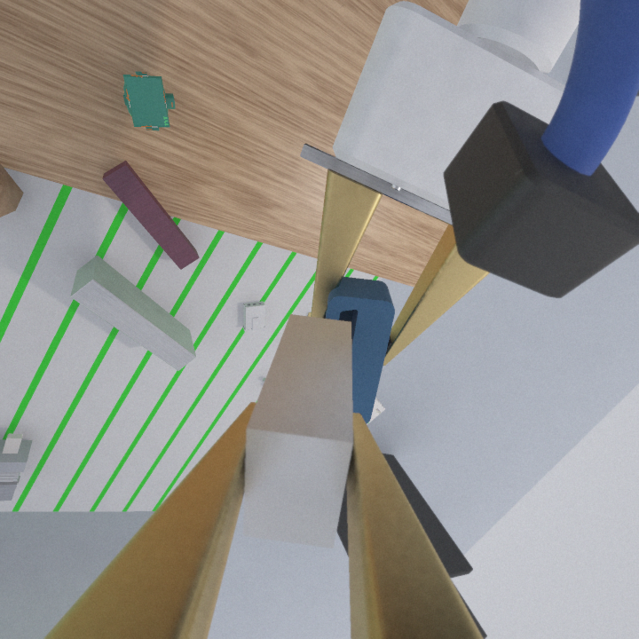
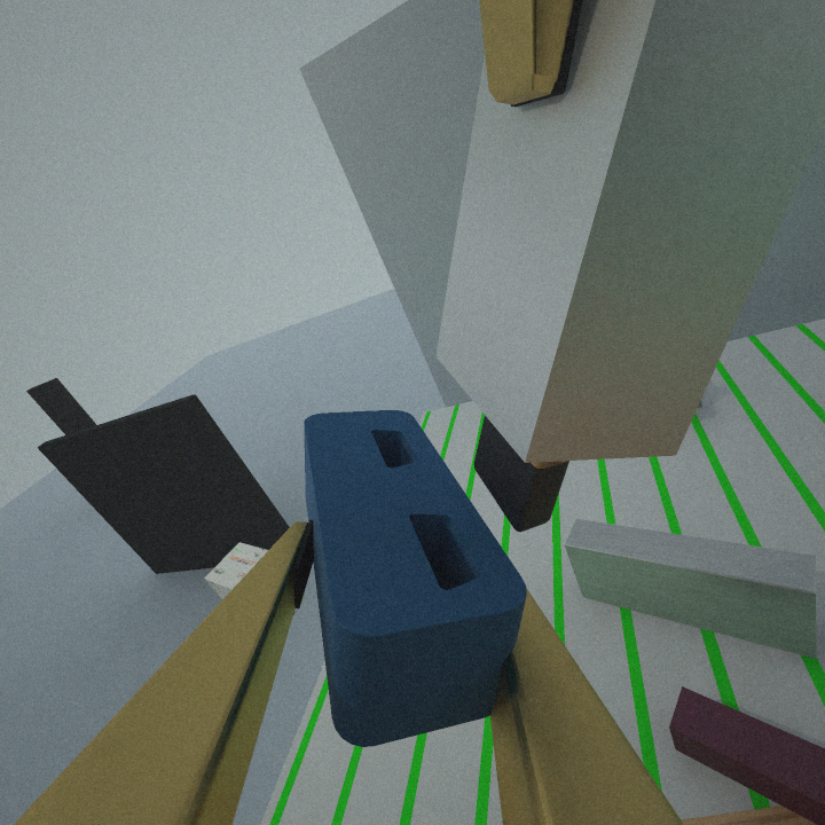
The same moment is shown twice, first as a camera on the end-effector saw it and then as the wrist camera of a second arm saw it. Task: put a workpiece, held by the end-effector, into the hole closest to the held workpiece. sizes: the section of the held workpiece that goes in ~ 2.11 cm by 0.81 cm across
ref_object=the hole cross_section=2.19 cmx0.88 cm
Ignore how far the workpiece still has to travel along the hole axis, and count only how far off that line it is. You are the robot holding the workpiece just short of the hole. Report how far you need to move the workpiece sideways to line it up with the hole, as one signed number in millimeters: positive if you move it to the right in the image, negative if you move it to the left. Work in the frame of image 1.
+13.3 mm
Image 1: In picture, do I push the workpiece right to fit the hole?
Yes
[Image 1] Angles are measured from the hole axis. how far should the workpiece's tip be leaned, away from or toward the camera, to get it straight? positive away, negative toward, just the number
-4.6°
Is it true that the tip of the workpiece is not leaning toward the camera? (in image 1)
Yes
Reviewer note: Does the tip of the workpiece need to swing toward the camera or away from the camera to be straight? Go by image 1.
The tip needs to swing 4.6° toward the camera.
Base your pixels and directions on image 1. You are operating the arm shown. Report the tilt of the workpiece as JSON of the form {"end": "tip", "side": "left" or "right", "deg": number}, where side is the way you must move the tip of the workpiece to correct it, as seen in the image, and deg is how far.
{"end": "tip", "side": "left", "deg": 1.9}
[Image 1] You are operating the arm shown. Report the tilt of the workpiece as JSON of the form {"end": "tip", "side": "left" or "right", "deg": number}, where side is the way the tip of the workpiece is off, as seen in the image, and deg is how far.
{"end": "tip", "side": "right", "deg": 1.9}
